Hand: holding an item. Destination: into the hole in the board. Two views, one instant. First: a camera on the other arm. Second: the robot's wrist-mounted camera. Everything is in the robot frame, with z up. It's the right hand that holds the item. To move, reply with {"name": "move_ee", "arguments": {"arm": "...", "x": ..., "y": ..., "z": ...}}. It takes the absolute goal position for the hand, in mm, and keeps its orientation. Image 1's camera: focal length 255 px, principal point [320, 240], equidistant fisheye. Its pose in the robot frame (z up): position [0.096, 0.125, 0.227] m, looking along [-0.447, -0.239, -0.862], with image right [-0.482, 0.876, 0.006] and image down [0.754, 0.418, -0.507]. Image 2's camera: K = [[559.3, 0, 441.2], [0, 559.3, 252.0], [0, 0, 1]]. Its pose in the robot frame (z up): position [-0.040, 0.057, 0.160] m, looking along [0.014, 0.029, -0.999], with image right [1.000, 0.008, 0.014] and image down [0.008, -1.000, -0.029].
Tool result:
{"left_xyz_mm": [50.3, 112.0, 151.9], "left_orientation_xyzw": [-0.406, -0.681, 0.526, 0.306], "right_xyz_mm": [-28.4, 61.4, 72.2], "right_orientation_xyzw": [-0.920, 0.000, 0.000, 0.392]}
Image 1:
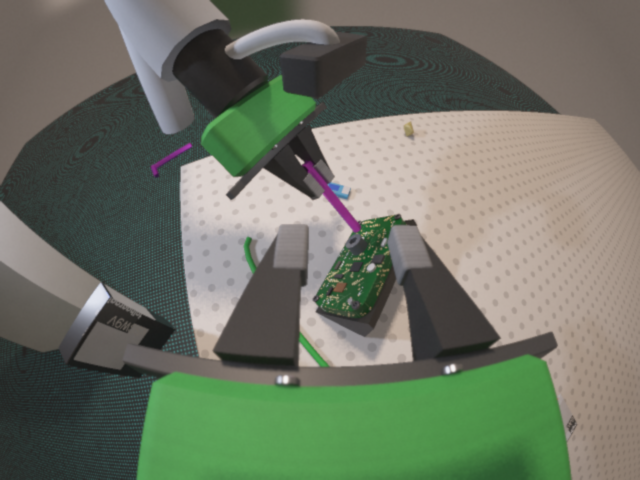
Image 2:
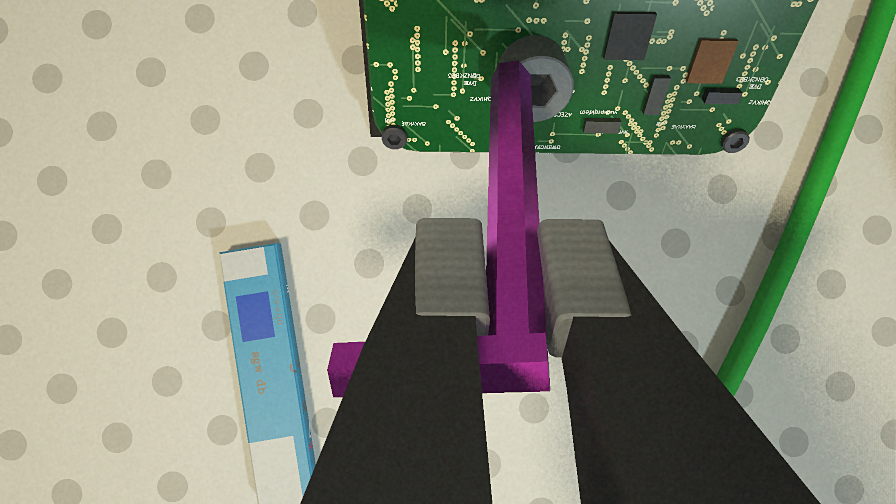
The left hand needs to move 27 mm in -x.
{"name": "move_ee", "arguments": {"arm": "left", "x": 23.3, "y": 112.0, "z": 151.9}}
